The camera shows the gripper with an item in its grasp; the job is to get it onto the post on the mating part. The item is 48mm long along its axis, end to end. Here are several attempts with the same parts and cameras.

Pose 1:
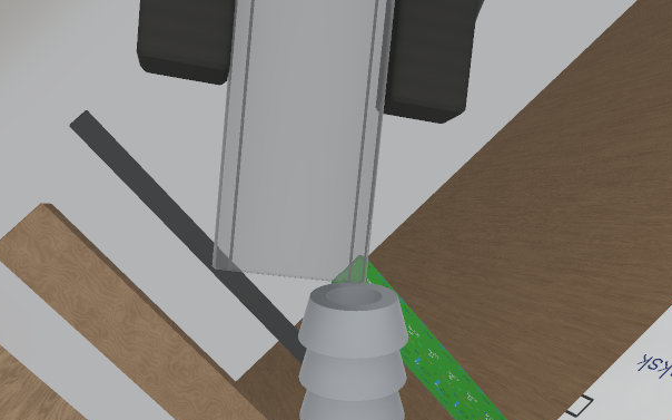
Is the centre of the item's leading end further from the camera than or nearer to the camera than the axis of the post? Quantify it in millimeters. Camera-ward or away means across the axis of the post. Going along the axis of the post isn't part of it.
Nearer, 1.8 mm
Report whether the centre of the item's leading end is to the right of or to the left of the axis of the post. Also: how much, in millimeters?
Left, 7.9 mm
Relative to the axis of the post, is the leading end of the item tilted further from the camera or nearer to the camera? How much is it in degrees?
Nearer, 17°
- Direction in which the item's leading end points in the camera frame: [-0.10, 0.99, 0.08]

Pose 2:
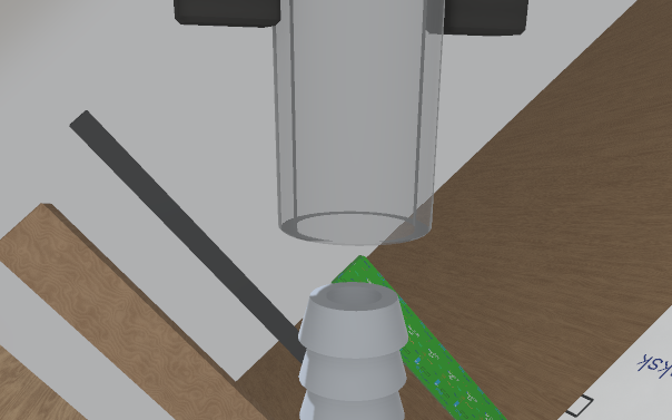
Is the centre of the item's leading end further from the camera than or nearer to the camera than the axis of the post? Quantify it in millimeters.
0.0 mm
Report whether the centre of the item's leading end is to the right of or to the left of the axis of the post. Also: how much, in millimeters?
0.0 mm
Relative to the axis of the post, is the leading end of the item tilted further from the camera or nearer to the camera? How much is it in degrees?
0°
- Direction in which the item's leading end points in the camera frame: [-0.02, 0.92, 0.38]

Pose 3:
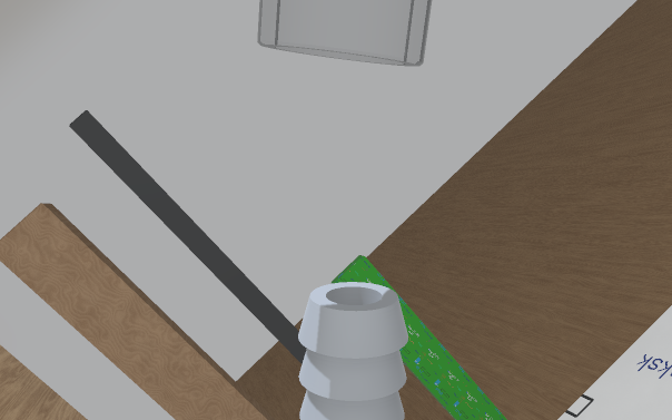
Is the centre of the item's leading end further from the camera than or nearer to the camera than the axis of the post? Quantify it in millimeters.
Further, 0.9 mm
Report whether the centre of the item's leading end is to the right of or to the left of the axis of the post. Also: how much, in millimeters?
Left, 1.9 mm
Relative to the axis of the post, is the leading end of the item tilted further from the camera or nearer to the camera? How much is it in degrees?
Nearer, 2°
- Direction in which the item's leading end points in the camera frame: [-0.12, 0.93, 0.34]

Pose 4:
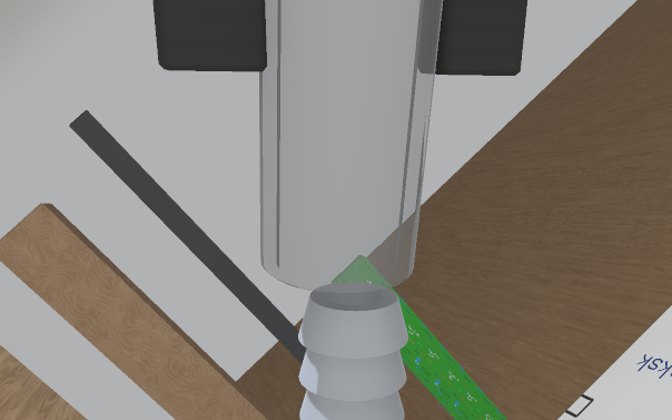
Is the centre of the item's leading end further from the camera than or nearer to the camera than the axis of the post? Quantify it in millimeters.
Nearer, 1.5 mm
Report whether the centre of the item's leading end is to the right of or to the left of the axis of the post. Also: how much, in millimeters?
Left, 2.1 mm
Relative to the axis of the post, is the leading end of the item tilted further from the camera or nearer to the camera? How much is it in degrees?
Further, 6°
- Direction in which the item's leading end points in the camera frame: [-0.07, 0.88, 0.47]

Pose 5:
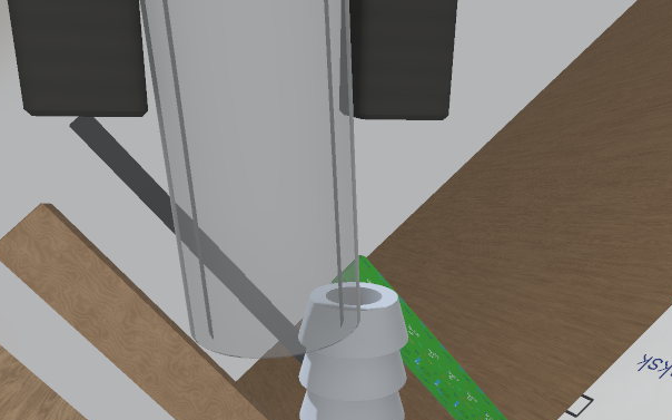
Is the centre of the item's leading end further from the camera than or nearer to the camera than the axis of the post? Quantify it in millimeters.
Nearer, 10.9 mm
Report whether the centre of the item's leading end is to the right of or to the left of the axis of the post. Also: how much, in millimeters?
Left, 9.1 mm
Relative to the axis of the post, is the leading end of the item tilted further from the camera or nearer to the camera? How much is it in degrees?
Further, 2°
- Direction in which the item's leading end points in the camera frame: [0.03, 0.91, 0.41]

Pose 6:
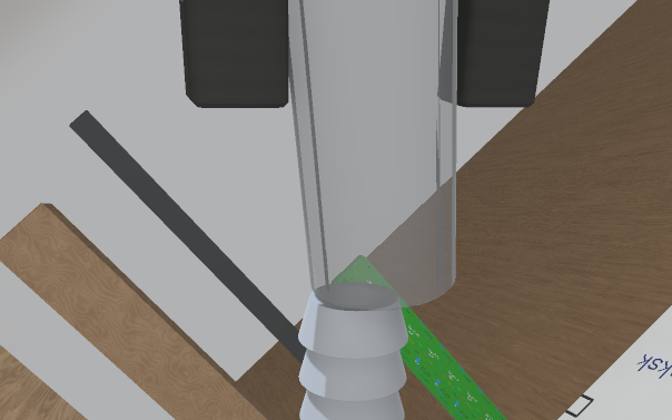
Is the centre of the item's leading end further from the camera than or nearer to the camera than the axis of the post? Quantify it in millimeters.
Further, 2.0 mm
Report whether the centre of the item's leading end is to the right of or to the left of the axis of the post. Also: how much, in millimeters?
Right, 3.6 mm
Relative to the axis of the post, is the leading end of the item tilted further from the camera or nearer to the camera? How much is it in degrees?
Further, 6°
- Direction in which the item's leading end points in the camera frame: [0.06, 0.88, 0.47]

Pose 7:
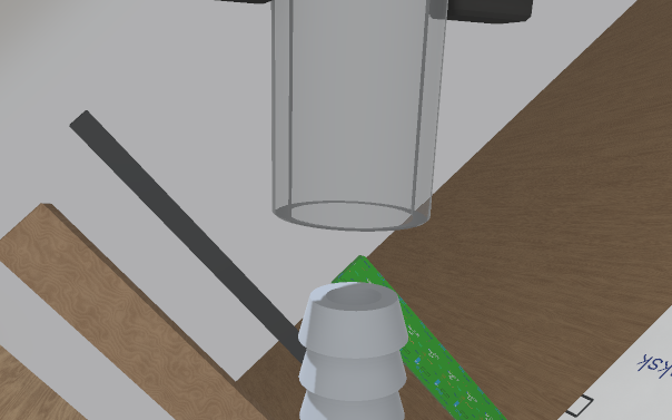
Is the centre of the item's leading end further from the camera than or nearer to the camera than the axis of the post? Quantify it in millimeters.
Nearer, 1.9 mm
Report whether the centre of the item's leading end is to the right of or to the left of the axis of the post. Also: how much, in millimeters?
Left, 0.5 mm
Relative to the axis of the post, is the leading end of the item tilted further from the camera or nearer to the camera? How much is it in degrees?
Nearer, 1°
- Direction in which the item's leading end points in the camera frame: [-0.05, 0.93, 0.36]

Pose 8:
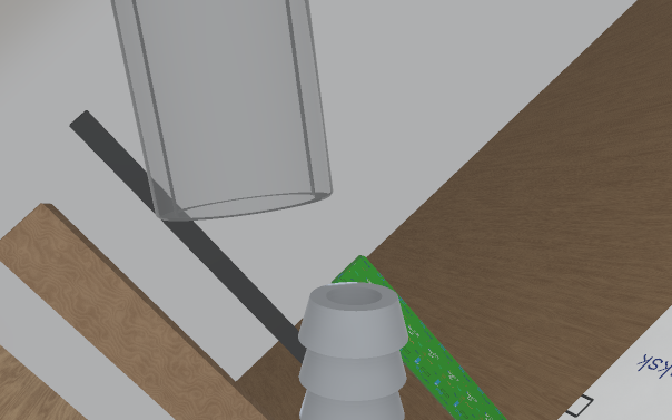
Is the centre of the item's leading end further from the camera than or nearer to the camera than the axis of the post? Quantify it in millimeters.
Nearer, 8.5 mm
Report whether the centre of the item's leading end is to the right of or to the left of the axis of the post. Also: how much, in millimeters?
Left, 12.1 mm
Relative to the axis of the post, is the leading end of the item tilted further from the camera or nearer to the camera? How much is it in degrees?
Nearer, 5°
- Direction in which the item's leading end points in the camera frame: [0.11, 0.94, 0.31]
